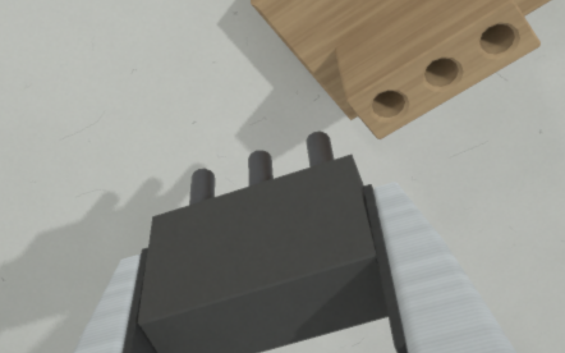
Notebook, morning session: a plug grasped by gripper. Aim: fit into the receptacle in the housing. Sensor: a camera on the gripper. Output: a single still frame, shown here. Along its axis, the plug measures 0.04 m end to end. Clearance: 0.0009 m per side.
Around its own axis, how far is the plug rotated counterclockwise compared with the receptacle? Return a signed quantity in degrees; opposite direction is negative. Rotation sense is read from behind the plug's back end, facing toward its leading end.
-17

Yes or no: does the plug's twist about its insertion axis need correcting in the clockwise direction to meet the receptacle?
No

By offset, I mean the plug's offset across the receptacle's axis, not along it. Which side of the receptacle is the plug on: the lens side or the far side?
the far side

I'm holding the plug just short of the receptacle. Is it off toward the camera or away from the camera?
It's off away from the camera.

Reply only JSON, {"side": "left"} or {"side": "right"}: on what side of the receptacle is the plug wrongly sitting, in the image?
{"side": "left"}

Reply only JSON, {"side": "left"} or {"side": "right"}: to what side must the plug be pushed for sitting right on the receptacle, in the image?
{"side": "right"}

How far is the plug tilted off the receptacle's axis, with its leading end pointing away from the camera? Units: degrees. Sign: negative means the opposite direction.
3

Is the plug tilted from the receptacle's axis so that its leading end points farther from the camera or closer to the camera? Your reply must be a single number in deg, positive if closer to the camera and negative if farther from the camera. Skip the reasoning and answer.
-3
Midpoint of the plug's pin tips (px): (260, 159)
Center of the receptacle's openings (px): (442, 74)
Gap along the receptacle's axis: 5.1 mm
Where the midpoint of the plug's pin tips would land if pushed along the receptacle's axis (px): (259, 143)
